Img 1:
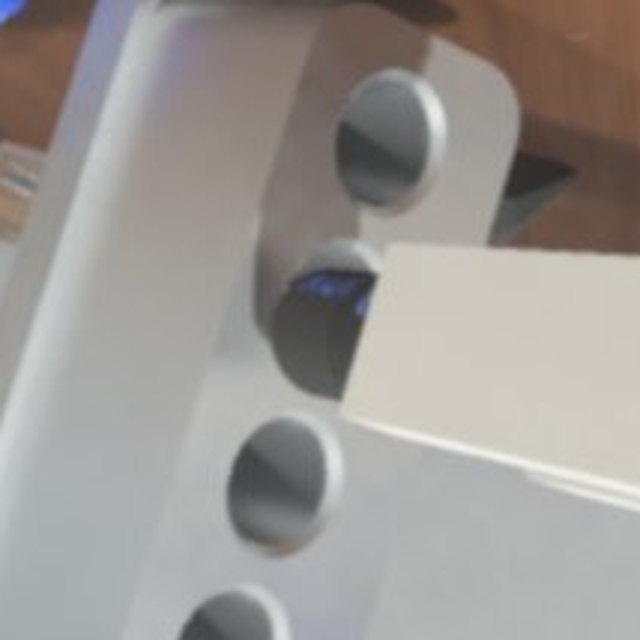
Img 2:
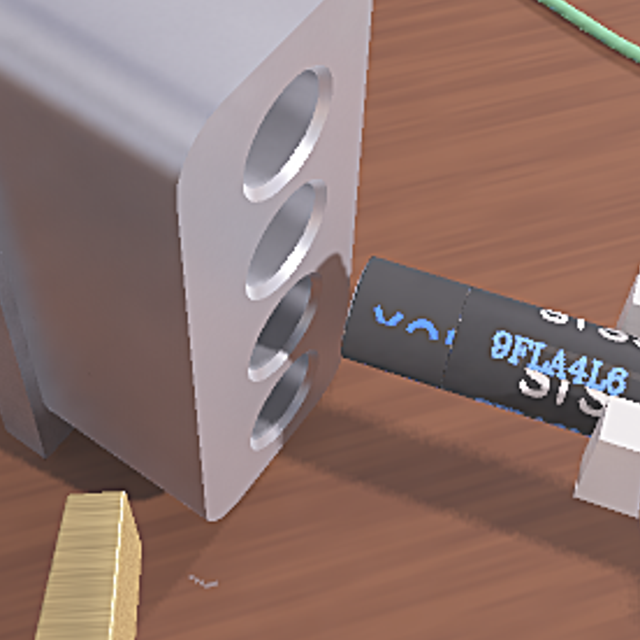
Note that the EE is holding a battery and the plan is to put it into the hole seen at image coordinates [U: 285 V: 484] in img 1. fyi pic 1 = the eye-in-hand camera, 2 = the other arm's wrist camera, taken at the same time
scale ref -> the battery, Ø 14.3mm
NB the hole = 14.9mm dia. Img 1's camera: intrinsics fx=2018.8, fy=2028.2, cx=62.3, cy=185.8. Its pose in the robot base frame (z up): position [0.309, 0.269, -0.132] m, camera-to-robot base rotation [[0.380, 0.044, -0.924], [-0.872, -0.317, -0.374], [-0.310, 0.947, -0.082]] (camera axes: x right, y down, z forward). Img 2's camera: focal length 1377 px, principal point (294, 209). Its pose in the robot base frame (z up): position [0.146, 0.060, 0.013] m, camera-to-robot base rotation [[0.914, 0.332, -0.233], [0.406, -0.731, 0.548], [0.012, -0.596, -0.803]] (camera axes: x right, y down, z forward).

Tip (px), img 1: (328, 332)
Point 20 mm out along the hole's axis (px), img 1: (406, 528)
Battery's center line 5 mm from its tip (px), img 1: (348, 336)
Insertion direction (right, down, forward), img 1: [-0.55, -0.11, 0.83]
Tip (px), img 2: (355, 305)
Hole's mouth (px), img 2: (287, 240)
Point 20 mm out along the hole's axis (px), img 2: (423, 321)
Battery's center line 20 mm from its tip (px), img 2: (499, 350)
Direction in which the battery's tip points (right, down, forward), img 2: [-0.94, -0.29, 0.17]
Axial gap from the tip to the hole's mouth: 6.7 mm
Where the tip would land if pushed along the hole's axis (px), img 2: (315, 281)
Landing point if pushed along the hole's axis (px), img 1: (288, 322)

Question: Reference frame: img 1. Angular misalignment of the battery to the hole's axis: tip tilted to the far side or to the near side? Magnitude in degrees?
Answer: 16 deg to the far side

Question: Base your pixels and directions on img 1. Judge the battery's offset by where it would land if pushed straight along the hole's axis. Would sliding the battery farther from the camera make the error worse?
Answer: No

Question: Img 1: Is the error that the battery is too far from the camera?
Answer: No
